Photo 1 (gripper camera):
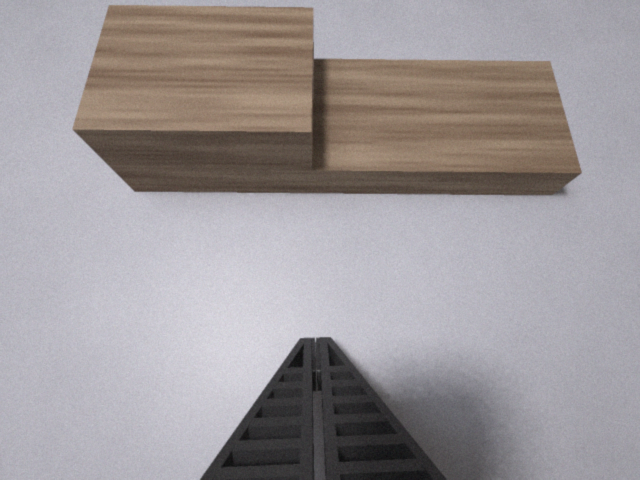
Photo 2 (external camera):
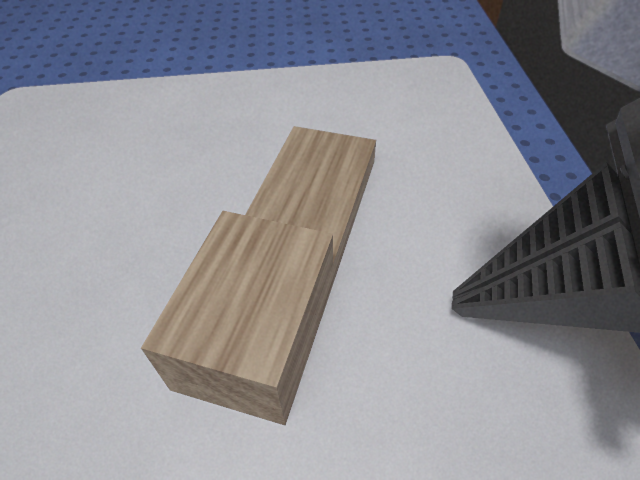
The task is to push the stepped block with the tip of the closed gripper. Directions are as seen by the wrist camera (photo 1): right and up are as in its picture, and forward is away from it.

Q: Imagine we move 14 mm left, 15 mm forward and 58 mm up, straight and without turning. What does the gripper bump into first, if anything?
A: The stepped block

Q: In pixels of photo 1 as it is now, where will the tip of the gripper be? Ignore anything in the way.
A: [275, 163]
